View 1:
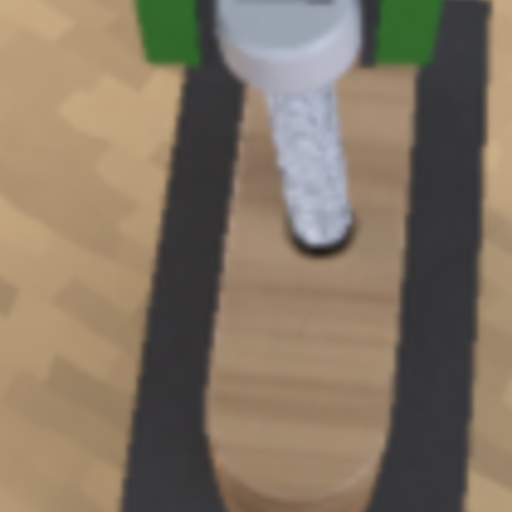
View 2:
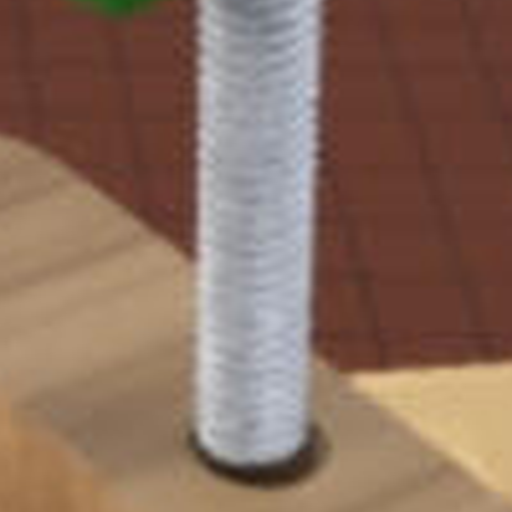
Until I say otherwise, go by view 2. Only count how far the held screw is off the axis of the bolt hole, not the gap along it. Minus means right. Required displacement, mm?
-0.7 mm
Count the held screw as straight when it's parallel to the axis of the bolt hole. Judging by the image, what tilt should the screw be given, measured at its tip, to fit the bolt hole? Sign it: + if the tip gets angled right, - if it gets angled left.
-5°
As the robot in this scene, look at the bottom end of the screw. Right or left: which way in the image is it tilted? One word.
right
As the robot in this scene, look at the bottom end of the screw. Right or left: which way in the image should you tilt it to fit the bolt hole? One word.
left
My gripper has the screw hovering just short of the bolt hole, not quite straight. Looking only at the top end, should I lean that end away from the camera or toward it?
Away from the camera.
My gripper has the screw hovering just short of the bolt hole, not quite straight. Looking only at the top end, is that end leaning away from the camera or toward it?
Toward the camera.
